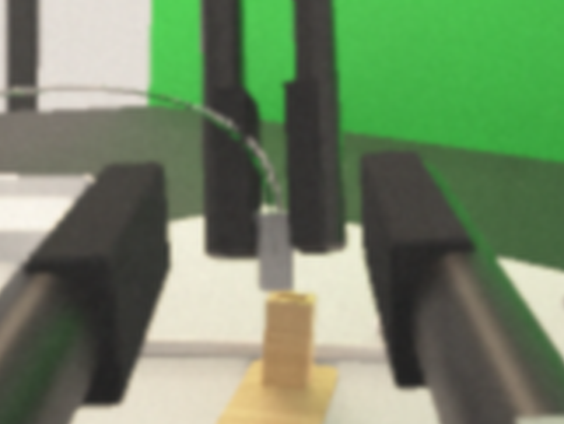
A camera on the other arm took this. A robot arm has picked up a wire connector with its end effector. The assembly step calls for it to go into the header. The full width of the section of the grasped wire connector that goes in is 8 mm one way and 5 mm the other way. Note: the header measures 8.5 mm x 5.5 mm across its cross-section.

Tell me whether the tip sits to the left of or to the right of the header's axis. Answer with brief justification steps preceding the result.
Tip at [275, 290], header at [291, 296]
Gap along the axis ≈ 10.1 mm
Pushed straight in, it lands at [273, 328]
Its miss has a component of 16.3 px to the left
Scale that way ≈ 3.75 px/mm
Offset = 16.3 / 3.75 = 4.3 mm
=> Left
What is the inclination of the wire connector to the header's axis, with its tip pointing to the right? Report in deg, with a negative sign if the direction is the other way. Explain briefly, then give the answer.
Tip at [275, 290]
10 mm back along its center line: [275, 250]
If it were straight, that would be at [277, 251]
The difference has a component of 2.7 px to the left
At about 4.03 px/mm, that's 2.7 / 4.03 = 0.7 mm
Its top leans asin(0.7 / 10) = 4° that way, so its tip points to the right
=> +4
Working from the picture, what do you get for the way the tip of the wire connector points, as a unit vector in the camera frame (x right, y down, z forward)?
[0.01, 1.00, 0.04]
